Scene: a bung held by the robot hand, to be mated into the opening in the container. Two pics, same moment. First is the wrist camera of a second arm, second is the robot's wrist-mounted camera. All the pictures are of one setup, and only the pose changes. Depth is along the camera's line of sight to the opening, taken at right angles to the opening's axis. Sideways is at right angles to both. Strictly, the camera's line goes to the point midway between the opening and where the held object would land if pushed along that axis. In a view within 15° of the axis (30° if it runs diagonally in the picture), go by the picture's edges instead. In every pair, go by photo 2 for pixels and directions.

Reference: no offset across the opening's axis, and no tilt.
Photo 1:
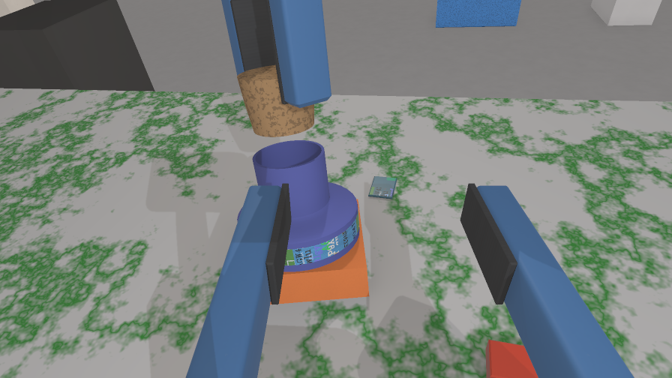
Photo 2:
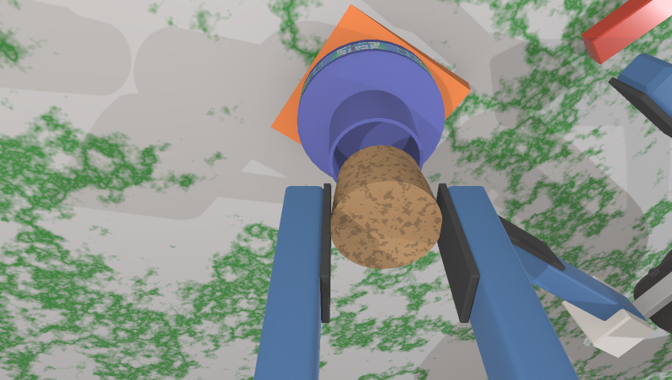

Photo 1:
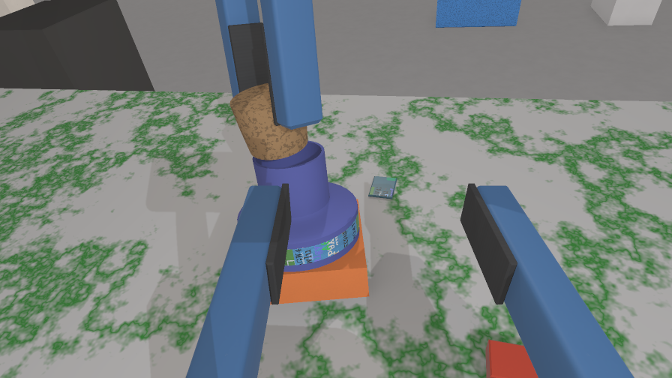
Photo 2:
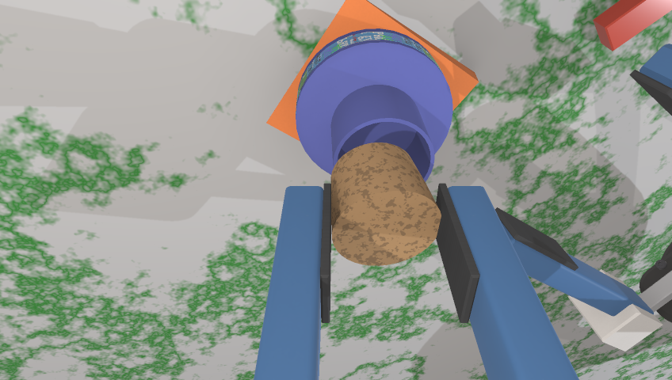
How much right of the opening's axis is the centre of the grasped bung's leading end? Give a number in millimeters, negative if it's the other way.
-4.6
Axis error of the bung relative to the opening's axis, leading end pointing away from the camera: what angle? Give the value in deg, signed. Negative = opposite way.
-7
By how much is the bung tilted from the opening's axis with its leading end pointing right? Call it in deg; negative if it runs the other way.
-3
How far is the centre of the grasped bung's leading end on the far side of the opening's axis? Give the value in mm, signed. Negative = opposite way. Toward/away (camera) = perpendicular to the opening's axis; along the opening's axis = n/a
1.4
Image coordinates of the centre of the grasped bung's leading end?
[372, 176]
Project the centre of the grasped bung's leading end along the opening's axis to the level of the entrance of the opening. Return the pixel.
[371, 169]

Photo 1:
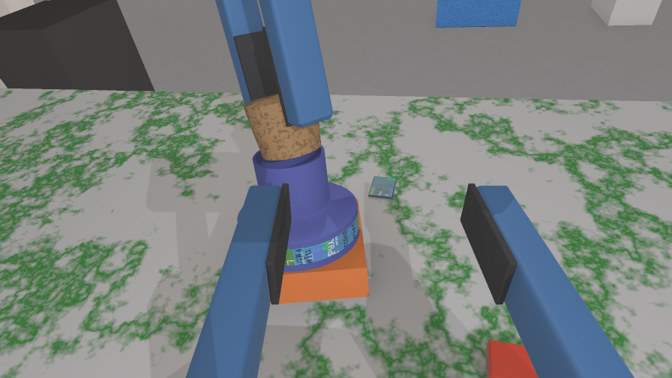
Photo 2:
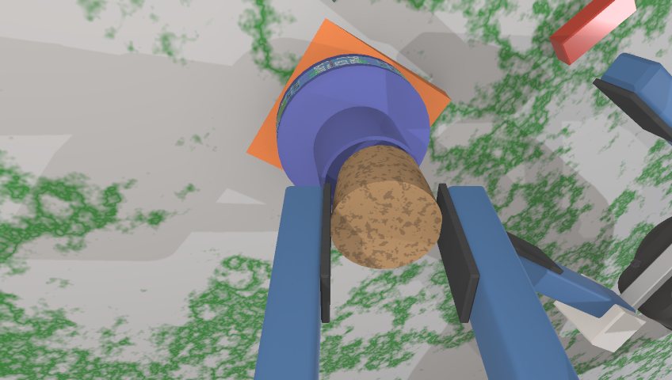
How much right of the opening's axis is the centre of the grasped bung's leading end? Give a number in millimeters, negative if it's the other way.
2.7
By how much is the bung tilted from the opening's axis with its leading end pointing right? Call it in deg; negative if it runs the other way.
8
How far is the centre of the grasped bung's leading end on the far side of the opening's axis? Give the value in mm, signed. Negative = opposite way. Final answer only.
-0.1
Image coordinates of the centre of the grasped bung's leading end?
[379, 182]
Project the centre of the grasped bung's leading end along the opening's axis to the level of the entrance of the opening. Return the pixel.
[377, 178]

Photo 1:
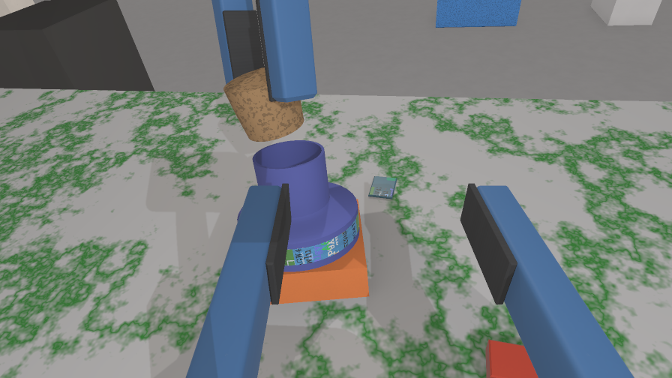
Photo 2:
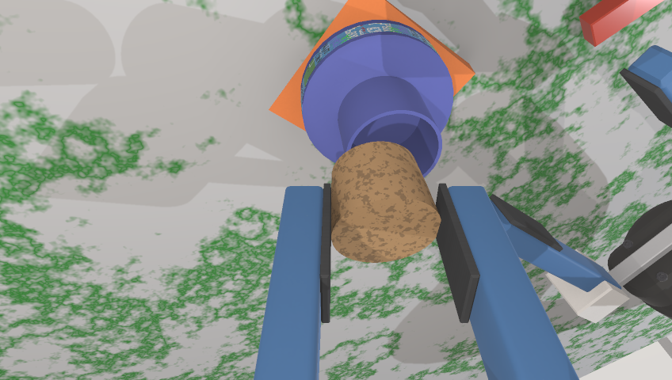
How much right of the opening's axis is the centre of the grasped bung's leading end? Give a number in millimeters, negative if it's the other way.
-8.9
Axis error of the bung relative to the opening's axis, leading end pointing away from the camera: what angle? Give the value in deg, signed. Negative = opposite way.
-9
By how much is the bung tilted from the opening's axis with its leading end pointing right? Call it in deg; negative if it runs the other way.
4
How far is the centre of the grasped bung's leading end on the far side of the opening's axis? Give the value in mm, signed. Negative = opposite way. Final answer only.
-3.6
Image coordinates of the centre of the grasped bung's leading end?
[373, 172]
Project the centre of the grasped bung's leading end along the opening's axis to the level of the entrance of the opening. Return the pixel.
[368, 153]

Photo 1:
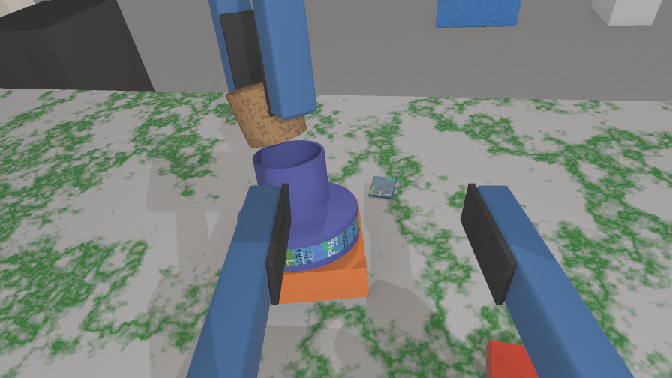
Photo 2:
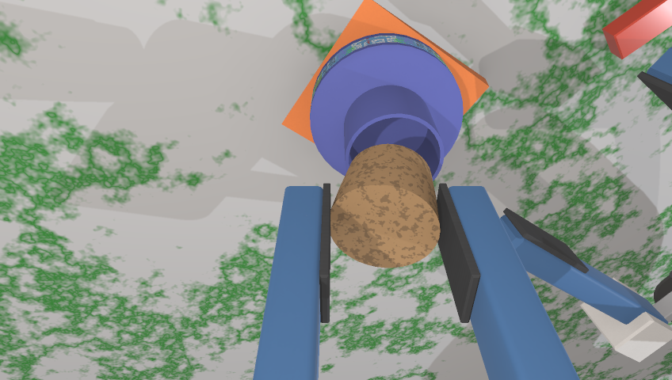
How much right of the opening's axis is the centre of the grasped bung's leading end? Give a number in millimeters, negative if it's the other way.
-3.2
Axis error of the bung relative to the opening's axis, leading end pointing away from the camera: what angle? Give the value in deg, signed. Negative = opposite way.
-2
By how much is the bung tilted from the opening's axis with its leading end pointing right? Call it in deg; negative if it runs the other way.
10
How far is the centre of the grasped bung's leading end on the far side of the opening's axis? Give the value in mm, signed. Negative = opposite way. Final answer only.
2.2
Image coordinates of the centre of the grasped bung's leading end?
[389, 179]
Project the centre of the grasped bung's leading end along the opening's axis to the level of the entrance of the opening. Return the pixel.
[386, 166]

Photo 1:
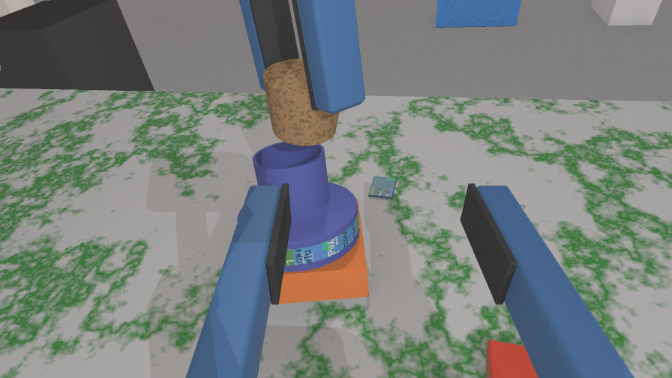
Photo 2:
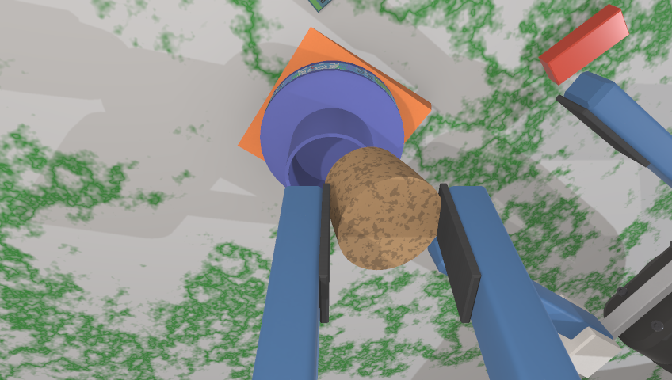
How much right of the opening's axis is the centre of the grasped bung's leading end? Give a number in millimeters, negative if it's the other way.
11.8
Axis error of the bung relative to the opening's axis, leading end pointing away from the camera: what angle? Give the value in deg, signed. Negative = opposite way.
-2
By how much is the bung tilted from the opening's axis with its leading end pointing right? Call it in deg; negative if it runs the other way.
-16
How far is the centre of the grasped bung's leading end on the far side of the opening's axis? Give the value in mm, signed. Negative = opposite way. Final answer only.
-4.1
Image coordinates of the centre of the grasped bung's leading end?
[364, 184]
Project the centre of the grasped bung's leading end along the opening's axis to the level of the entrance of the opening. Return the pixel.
[362, 165]
